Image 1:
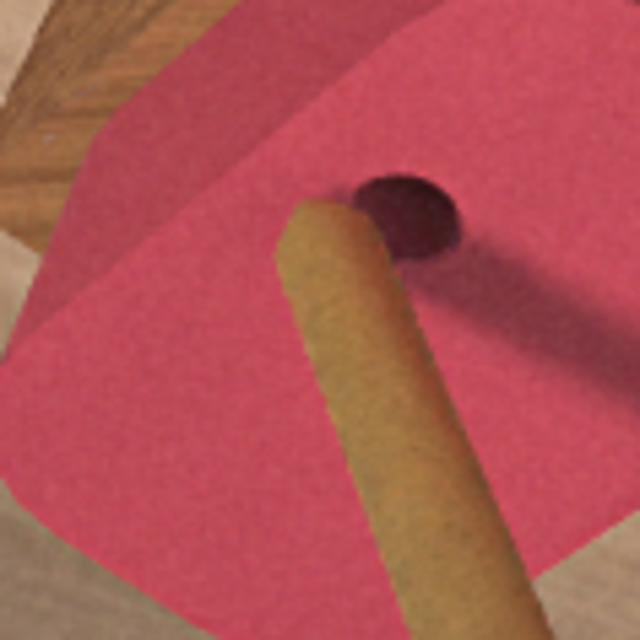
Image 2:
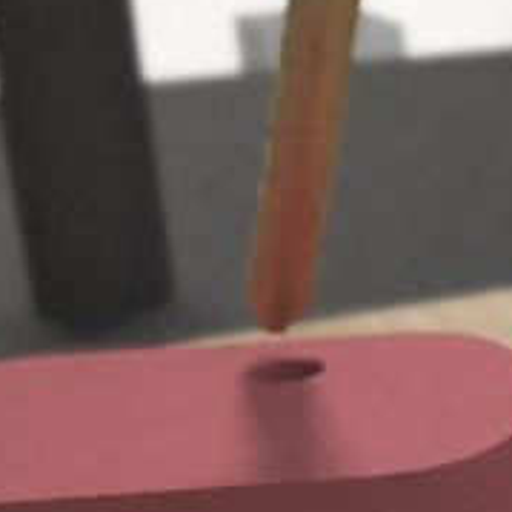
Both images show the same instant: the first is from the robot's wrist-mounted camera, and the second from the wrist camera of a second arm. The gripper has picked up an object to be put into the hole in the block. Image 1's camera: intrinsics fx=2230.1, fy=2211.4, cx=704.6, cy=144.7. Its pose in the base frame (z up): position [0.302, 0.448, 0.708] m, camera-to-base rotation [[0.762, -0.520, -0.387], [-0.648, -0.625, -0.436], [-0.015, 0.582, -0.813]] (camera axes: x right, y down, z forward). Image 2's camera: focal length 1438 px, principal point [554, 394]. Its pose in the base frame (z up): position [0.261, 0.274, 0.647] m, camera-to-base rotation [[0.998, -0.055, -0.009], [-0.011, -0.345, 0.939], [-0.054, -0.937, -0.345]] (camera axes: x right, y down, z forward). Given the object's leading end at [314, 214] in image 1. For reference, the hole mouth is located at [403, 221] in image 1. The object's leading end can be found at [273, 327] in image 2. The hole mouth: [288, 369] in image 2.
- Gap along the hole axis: 3 mm
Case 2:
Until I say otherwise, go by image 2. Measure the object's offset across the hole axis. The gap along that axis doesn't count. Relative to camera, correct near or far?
Near
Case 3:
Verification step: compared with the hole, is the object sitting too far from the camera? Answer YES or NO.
YES
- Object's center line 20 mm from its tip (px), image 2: [302, 137]
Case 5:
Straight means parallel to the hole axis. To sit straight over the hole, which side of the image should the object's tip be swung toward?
Right
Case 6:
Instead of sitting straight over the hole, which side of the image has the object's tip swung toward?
Left
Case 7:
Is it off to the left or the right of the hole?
left
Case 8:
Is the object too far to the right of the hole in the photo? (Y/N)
N
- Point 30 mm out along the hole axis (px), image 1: [325, 598]
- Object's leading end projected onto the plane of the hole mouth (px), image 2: [276, 353]
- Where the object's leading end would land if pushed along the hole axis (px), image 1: [321, 187]
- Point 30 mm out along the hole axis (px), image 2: [246, 37]
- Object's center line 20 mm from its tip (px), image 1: [402, 436]
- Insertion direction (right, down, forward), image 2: [0.05, 0.94, 0.34]
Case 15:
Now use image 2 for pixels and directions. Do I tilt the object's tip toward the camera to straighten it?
Yes.
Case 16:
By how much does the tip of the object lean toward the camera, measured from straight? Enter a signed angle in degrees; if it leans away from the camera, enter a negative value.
-17°
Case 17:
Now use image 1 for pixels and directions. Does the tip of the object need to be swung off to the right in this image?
Yes.
